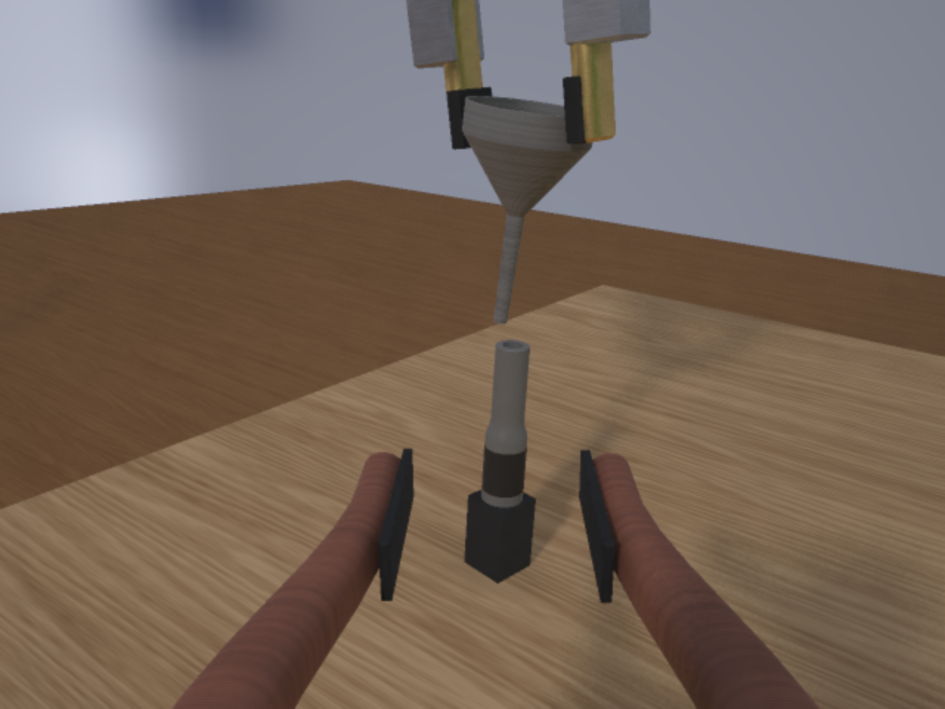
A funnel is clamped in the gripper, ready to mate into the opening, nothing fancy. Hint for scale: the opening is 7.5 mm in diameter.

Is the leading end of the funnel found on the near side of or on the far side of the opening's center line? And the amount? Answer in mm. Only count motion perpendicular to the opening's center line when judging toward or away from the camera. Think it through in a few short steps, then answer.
Tip at (500, 321), opening at (512, 345)
Gap along the axis ≈ 7.0 mm
Pushed straight in, it lands at (499, 340)
Its miss has a component of 3.8 px to the far side
Scale that way ≈ 0.89 px/mm
Offset = 3.8 / 0.89 = 4.3 mm
Final answer: Far side, 4.3 mm
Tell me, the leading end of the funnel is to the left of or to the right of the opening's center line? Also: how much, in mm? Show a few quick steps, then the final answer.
Tip at (500, 321), opening at (512, 345)
Gap along the axis ≈ 7.0 mm
Pushed straight in, it lands at (499, 340)
Its miss has a component of 14.1 px left
Scale that way ≈ 2.81 px/mm
Offset = 14.1 / 2.81 = 5.0 mm
Final answer: Left, 5.0 mm
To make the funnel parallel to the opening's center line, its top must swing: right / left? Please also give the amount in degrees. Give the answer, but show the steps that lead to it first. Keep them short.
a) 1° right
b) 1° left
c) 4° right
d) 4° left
Tip at (500, 321)
50 mm back along its center line: (520, 181)
If it were straight, that would be at (509, 179)
The difference has a component of 11.1 px right
At about 2.99 px/mm, that's 11.1 / 2.99 = 3.7 mm
Its top leans asin(3.7 / 50) = 4° that way, so its tip points left
Final answer: d
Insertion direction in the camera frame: [-0.05, 0.95, 0.32]
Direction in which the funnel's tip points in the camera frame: [-0.12, 0.92, 0.37]
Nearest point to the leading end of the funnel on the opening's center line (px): (514, 326)
